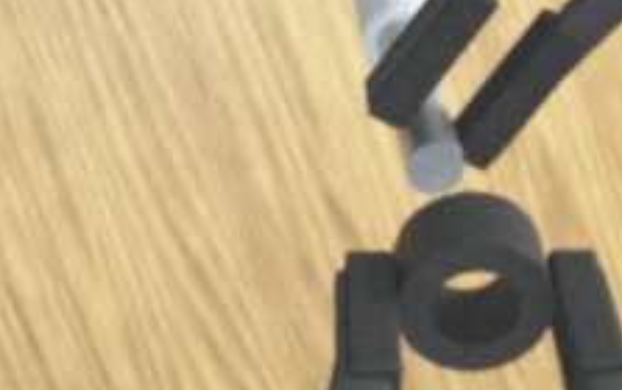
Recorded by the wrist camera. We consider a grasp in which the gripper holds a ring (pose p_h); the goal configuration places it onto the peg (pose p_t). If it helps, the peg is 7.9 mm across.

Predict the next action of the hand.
Swing the ring's rear end 3° to the right and 3° away from the viewer, pivoting on its leading end. Move the ring 1.2 mm to the left and 2.3 mm toward the viewer. Then guide it straight on.
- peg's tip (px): (435, 169)
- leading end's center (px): (467, 253)
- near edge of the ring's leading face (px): (451, 192)
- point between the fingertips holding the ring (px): (469, 274)
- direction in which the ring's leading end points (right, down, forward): [-0.01, -0.32, 0.95]
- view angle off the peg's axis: 33°
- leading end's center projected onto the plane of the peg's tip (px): (447, 181)
